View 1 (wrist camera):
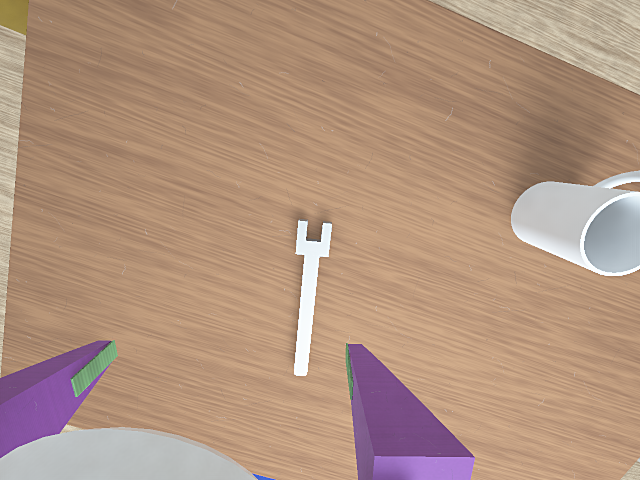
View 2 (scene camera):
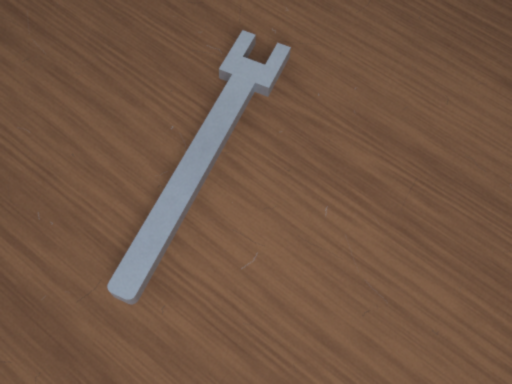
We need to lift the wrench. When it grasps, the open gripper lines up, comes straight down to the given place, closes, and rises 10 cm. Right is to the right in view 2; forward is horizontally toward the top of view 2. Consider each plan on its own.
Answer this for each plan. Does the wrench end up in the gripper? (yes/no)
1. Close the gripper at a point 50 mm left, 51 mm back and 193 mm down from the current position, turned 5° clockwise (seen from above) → no
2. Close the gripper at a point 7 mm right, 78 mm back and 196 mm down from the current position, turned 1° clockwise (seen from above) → yes
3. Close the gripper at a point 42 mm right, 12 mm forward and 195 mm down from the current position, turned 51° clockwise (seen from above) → no
